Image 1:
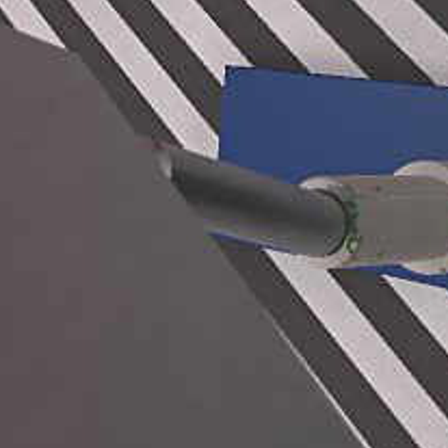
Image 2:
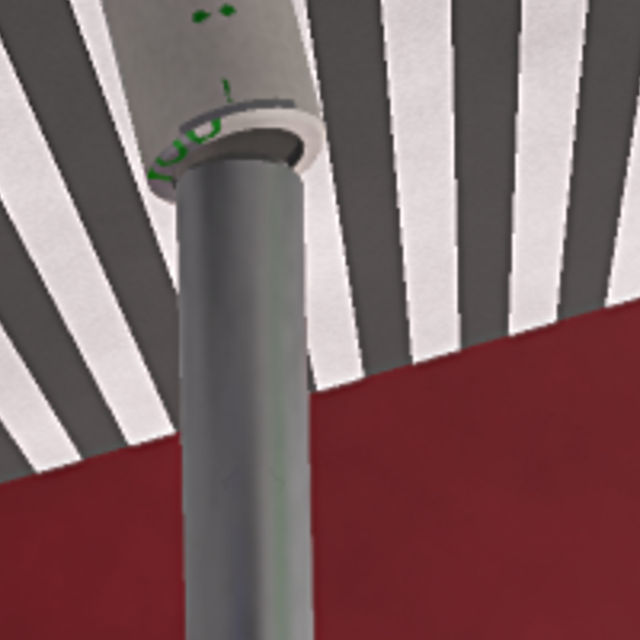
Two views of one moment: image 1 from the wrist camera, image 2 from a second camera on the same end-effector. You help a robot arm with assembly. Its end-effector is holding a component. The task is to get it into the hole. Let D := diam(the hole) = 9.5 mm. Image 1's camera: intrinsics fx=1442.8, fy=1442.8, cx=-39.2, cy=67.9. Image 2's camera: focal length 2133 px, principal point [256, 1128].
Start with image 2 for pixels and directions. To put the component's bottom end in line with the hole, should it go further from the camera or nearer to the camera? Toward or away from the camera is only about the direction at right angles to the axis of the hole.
Further
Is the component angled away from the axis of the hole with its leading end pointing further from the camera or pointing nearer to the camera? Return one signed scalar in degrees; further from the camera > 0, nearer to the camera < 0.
-1
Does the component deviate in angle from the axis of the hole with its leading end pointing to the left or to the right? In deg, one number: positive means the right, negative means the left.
13
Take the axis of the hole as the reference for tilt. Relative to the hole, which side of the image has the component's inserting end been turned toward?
Right
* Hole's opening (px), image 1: [320, 222]
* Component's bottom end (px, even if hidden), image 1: [319, 226]
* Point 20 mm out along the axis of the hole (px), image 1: [223, 227]
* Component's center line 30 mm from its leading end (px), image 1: [197, 190]
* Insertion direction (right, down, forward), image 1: [0.78, 0.04, 0.62]
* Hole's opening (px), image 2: [238, 164]
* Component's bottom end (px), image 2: [239, 173]
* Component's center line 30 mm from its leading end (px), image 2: [249, 615]
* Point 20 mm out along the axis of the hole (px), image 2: [309, 445]
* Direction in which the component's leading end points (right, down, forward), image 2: [-0.02, -1.00, -0.03]
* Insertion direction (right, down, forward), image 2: [-0.25, -0.97, 0.02]
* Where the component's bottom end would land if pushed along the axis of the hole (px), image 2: [235, 160]
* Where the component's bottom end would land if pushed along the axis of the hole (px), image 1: [323, 226]
